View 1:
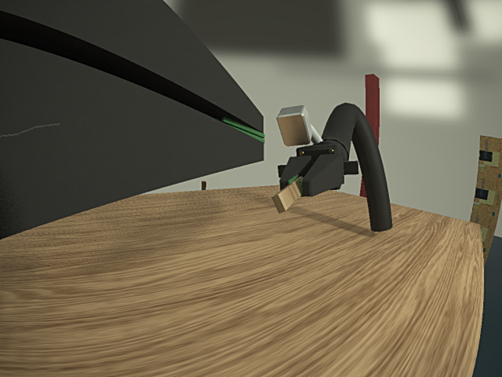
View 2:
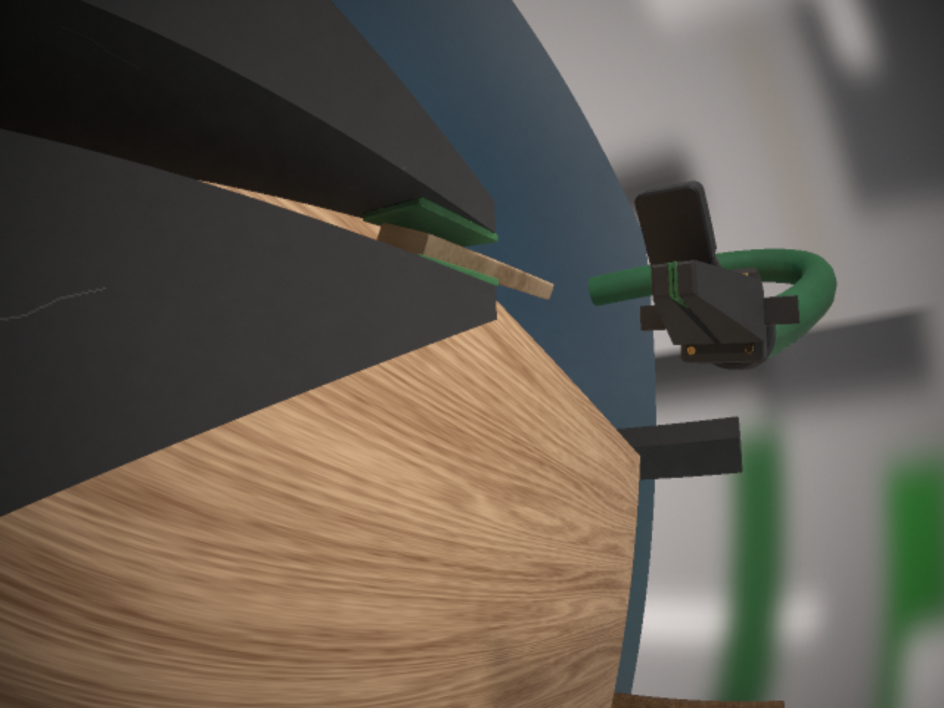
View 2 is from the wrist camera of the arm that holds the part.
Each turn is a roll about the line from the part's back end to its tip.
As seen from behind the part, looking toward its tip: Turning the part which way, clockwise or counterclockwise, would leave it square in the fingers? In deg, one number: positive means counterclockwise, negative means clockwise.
20
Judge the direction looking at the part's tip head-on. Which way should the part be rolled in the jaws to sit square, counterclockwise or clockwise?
Clockwise
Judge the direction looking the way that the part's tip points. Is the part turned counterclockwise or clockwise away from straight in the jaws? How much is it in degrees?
Clockwise, 20 deg
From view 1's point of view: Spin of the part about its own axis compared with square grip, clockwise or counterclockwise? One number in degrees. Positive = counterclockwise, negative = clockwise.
20
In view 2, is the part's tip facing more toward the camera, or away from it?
Away
